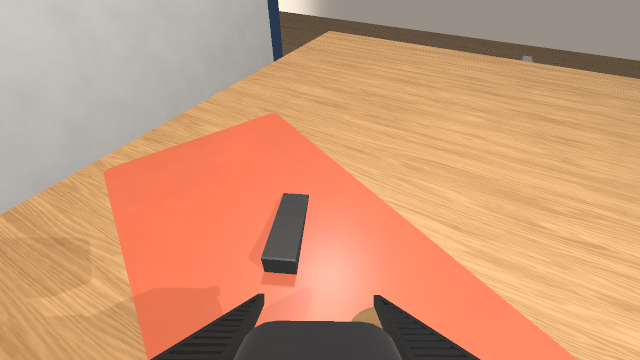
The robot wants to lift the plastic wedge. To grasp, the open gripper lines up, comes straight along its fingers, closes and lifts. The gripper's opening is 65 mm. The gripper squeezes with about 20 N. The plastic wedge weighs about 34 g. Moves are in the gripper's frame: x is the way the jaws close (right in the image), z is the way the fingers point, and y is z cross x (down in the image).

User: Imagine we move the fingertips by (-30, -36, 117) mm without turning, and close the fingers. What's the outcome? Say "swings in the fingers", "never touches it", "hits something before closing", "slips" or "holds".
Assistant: holds

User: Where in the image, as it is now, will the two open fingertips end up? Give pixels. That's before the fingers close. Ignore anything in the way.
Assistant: (259, 216) and (322, 216)

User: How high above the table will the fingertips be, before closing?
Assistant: 8 mm
